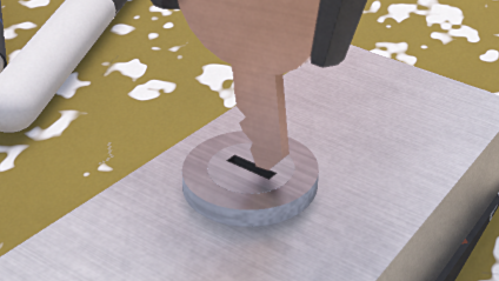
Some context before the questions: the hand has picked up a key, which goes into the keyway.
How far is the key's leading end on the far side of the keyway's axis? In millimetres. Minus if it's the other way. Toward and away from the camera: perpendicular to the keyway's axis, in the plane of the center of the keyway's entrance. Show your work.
Leading end at [266, 165], keyway at [251, 167]
Gap along the axis ≈ 2.2 mm
Pushed straight in, it lands at [265, 176]
Its miss has a component of 8.9 px toward the camera
Scale that way ≈ 3.5 px/mm
Offset = 8.9 / 3.5 = 2.5 mm
Answer: -2.5
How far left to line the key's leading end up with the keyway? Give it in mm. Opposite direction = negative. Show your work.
Leading end at [266, 165], keyway at [251, 167]
Gap along the axis ≈ 2.2 mm
Pushed straight in, it lands at [265, 176]
Its miss has a component of 14.5 px right
Scale that way ≈ 5.96 px/mm
Offset = 14.5 / 5.96 = 2.4 mm
Answer: 2.4
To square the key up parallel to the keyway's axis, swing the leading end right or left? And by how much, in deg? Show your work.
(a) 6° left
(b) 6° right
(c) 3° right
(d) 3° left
Leading end at [266, 165]
20 mm back along its center line: [255, 56]
If it were straight, that would be at [269, 60]
The difference has a component of 13.7 px left
At about 6.52 px/mm, that's 13.7 / 6.52 = 2.1 mm
Its rear end leans asin(2.1 / 20) = 6° that way, so its leading end points right
Answer: a
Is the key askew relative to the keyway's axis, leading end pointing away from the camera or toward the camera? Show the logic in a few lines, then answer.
If it were straight, the key would be seen about 54° from end-on
It's seen about 58° from end-on
Its rear end leans 58 - 54 = 4° away from the camera, so its leading end points toward the camera
Answer: Toward
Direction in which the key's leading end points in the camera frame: [0.01, 0.90, 0.43]
